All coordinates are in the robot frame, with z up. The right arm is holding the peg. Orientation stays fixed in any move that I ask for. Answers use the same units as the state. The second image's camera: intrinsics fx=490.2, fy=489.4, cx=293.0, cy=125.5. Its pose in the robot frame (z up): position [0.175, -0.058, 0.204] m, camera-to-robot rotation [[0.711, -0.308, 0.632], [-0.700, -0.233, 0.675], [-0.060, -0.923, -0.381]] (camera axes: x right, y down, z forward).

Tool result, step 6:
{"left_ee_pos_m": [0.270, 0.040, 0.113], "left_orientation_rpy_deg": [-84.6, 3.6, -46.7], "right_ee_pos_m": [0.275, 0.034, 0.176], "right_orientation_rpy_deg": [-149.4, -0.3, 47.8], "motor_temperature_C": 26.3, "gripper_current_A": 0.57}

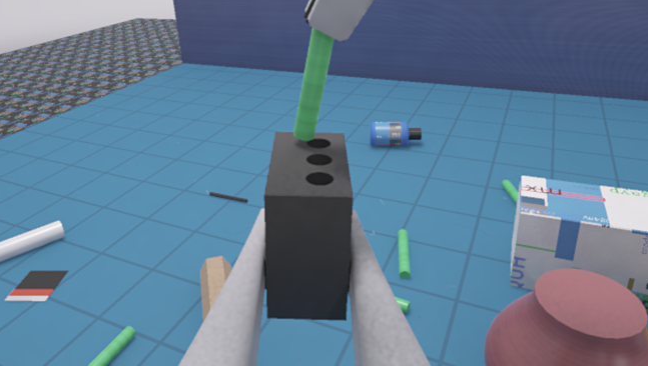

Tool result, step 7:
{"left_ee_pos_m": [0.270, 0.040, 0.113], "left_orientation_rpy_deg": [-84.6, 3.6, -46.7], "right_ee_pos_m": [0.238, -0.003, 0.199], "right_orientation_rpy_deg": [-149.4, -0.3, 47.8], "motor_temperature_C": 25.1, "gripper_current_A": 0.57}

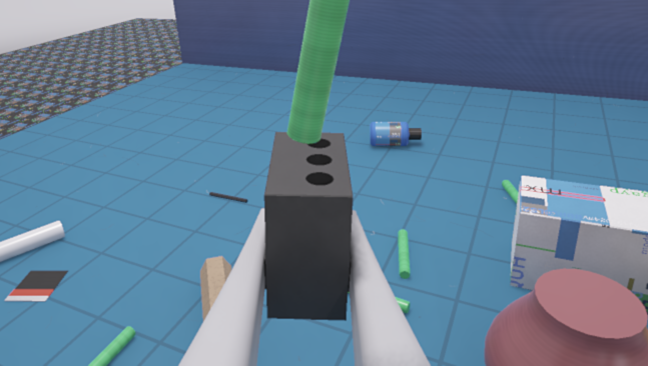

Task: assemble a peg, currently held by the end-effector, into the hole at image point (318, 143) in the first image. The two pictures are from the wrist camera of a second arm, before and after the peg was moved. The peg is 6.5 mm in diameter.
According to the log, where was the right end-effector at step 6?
[0.275, 0.034, 0.176]

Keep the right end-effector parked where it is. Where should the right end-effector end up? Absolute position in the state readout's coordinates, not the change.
[0.238, -0.003, 0.199]
